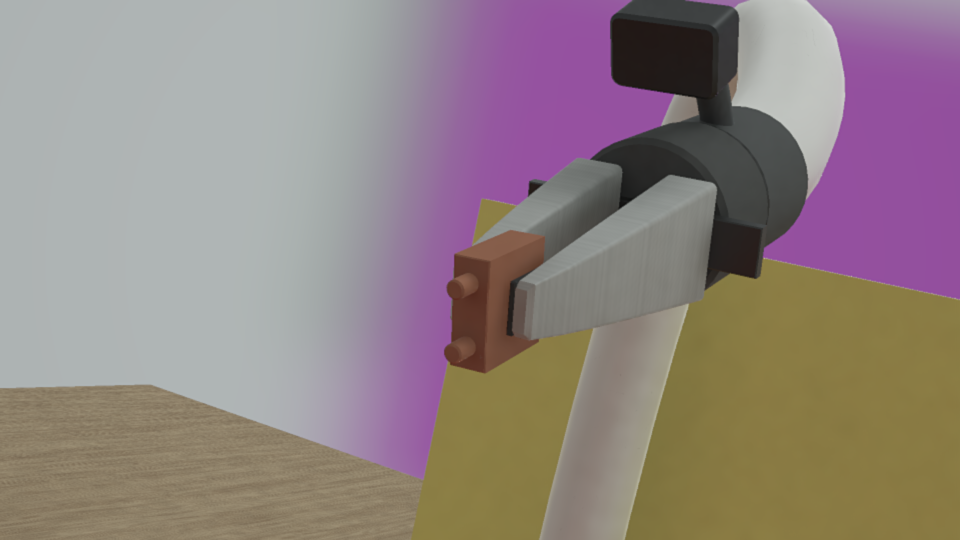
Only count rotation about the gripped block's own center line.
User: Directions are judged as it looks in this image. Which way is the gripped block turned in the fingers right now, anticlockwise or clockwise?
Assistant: Anticlockwise
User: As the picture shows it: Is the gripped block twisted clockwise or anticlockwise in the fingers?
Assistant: Anticlockwise
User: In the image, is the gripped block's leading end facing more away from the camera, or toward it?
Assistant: Toward
